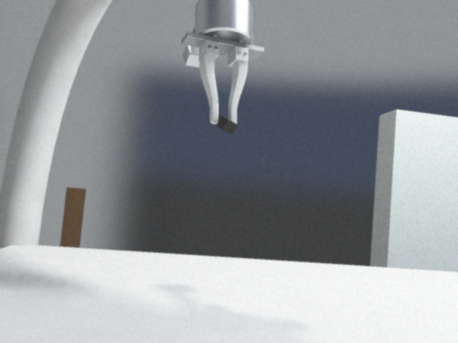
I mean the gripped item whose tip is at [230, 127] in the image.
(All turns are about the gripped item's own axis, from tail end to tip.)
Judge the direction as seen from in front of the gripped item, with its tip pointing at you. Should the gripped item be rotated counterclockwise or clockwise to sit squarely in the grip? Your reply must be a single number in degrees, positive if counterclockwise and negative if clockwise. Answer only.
18.5

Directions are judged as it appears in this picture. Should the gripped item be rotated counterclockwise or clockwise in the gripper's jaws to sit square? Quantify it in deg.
18.5 degrees counterclockwise

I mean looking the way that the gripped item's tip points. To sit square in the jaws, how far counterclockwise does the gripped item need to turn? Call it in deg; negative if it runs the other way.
-18.5
